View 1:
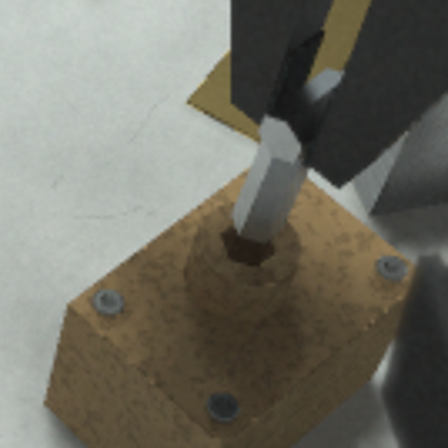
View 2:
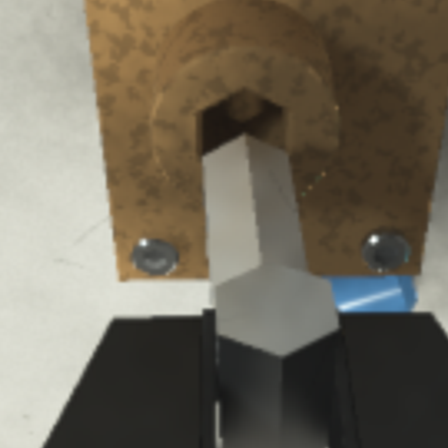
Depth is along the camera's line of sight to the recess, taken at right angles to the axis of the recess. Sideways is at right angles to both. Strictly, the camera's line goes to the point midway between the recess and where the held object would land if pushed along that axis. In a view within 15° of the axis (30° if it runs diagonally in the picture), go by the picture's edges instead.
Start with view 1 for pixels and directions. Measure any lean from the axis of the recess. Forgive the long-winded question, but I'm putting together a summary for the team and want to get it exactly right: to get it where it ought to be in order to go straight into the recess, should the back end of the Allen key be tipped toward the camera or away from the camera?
Away

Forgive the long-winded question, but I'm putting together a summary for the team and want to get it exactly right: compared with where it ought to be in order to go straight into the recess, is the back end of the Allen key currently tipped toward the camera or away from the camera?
Toward

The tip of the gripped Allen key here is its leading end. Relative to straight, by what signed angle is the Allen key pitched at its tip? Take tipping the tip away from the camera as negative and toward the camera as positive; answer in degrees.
-3°

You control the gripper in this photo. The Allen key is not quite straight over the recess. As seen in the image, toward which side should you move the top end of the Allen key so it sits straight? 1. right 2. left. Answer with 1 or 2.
2

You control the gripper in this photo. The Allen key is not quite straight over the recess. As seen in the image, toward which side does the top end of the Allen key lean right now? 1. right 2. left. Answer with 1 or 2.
1
